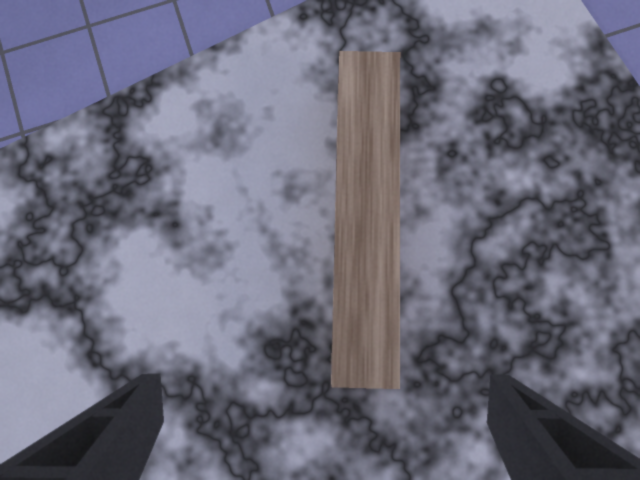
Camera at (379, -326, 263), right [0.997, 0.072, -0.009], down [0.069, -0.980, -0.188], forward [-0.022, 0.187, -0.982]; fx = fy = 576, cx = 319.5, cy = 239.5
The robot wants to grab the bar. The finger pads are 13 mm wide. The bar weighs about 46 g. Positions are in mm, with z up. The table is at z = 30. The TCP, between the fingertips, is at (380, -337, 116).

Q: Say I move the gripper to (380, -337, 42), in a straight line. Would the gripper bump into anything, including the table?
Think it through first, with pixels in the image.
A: Path of the gripper's tip: (324, 398) to (325, 382)
Height above the table: 86 mm to 12 mm
Nothing is in the way.
Answer: No

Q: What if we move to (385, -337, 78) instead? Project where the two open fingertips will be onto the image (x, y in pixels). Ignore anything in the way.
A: (212, 389) and (470, 389)
